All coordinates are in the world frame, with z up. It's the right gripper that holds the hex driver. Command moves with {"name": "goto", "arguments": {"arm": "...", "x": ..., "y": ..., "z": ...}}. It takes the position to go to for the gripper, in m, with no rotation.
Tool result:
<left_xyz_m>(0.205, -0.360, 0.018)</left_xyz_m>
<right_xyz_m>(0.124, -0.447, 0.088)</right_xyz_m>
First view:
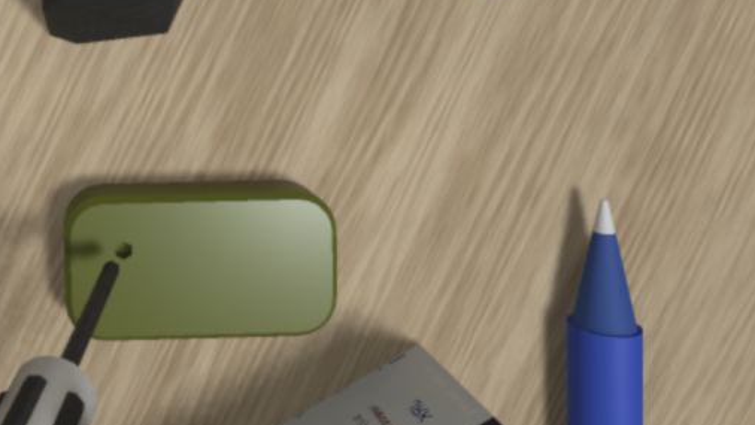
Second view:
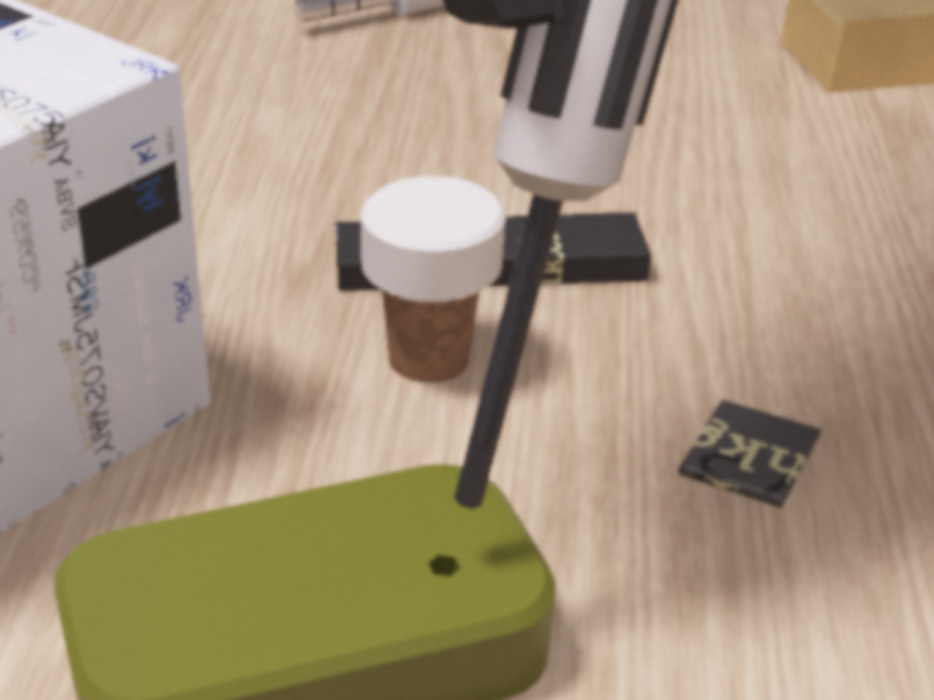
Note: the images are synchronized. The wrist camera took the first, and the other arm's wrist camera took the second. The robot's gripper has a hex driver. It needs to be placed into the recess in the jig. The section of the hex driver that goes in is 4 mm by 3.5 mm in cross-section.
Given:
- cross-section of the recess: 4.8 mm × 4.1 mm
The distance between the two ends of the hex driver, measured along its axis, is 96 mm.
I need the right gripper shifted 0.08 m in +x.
{"name": "goto", "arguments": {"arm": "right", "x": 0.204, "y": -0.447, "z": 0.088}}
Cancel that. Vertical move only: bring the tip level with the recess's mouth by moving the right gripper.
{"name": "goto", "arguments": {"arm": "right", "x": 0.124, "y": -0.447, "z": 0.078}}
